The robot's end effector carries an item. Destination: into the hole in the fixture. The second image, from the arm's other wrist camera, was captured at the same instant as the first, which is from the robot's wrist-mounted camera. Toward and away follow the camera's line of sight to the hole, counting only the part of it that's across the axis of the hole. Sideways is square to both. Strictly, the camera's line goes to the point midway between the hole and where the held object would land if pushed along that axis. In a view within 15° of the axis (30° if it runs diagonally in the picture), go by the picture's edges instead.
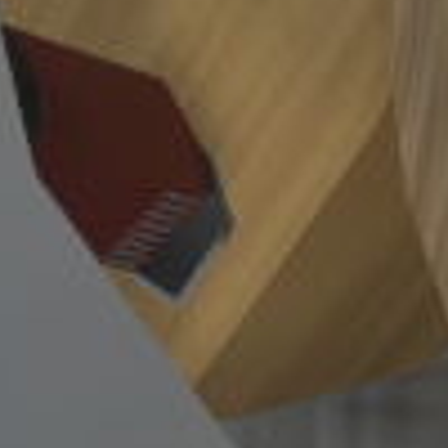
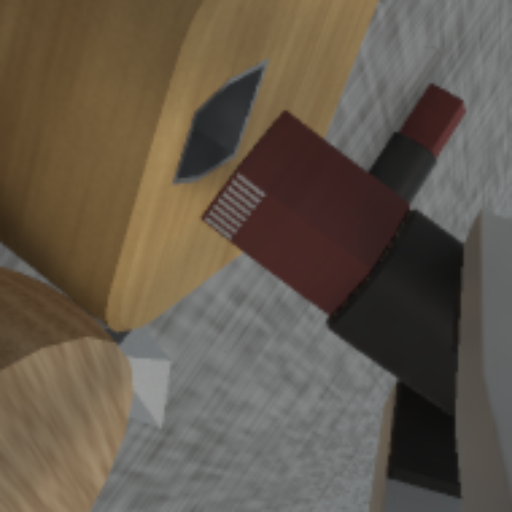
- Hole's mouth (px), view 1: (162, 209)
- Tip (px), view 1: (144, 183)
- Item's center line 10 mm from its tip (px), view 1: (48, 155)
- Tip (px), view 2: (238, 168)
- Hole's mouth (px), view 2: (218, 127)
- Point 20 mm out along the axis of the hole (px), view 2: (371, 225)
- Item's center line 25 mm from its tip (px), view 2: (421, 304)
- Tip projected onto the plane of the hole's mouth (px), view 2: (212, 150)
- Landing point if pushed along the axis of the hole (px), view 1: (179, 178)
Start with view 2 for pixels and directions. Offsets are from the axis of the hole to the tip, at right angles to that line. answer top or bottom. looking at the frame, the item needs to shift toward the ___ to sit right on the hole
top
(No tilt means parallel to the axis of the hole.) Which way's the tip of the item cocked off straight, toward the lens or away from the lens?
Toward
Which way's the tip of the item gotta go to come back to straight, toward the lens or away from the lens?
Away
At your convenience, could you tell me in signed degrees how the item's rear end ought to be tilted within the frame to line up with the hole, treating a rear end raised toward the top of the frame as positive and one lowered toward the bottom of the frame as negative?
+4.5°
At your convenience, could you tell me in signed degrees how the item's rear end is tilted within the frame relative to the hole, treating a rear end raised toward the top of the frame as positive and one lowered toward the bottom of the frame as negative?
-4.5°
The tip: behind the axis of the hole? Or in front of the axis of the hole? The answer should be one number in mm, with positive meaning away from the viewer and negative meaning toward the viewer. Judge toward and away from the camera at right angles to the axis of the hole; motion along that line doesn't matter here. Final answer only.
2.2
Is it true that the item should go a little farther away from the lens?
No
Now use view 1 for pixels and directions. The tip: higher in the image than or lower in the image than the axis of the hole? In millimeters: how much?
Higher, 2.3 mm
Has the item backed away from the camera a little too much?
No
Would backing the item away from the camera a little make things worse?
No
